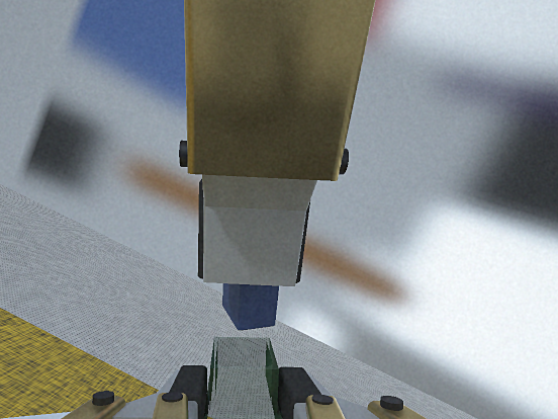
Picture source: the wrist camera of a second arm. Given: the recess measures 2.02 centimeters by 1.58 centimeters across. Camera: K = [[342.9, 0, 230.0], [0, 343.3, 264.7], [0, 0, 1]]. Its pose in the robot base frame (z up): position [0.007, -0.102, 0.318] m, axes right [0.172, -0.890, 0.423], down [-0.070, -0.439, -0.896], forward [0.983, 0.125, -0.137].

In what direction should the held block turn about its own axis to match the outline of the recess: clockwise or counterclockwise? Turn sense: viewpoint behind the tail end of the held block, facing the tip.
Clockwise

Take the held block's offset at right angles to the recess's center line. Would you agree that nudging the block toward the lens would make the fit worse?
No

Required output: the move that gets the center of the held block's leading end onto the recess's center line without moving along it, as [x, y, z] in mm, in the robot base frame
[-5.9, 0.1, -0.6]

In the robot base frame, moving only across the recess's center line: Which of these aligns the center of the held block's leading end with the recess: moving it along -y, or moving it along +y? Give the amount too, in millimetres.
0 mm

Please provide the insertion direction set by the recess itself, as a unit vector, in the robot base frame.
[0.09, -0.40, -0.91]

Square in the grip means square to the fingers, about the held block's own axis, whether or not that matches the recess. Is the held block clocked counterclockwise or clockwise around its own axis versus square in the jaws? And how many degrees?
18° counterclockwise

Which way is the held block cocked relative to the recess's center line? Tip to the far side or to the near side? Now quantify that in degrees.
11° to the far side

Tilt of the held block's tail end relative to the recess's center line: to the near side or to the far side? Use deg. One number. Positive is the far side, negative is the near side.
-11

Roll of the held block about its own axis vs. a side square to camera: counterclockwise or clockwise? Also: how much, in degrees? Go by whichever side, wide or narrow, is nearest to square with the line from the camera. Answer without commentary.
22° counterclockwise
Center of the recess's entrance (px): (243, 351)
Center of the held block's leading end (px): (247, 315)
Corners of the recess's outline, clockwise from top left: (217, 338), (266, 339), (273, 367), (215, 366)
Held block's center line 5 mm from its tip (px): (248, 301)
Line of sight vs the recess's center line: 67°
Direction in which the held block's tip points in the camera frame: [-0.05, 0.93, 0.36]

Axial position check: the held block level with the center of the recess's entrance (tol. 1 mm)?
No
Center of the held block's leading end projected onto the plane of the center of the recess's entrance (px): (246, 343)
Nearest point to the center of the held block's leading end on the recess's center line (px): (243, 321)
